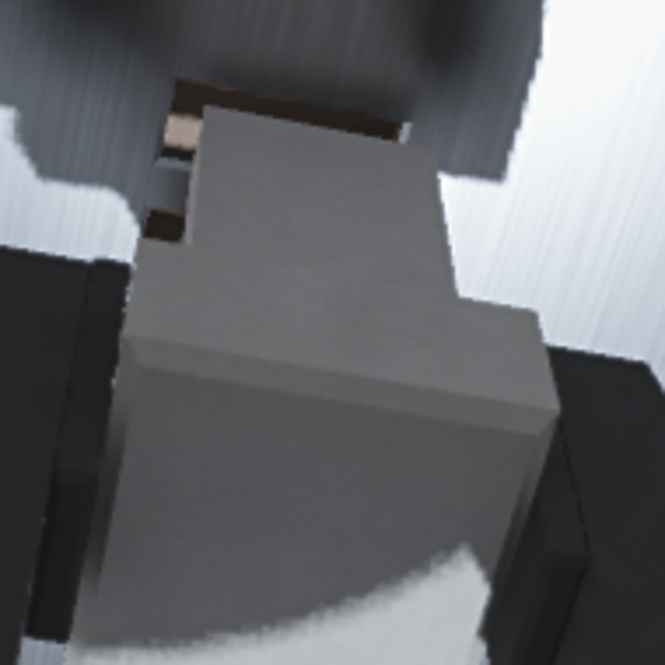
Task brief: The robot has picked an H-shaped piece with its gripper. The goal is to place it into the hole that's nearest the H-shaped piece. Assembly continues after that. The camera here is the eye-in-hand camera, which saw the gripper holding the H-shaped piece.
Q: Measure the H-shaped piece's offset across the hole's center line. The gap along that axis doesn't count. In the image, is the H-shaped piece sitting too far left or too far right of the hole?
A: Right
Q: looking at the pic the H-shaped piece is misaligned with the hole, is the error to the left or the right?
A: to the right
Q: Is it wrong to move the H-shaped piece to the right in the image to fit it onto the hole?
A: Yes
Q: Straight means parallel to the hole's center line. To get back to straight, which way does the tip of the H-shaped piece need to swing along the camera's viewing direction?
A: Toward the camera
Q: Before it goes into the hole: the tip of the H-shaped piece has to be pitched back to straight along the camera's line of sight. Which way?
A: Toward the lens
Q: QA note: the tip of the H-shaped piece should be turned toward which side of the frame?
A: Left
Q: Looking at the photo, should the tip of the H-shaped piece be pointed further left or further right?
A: It should be pointed further left.
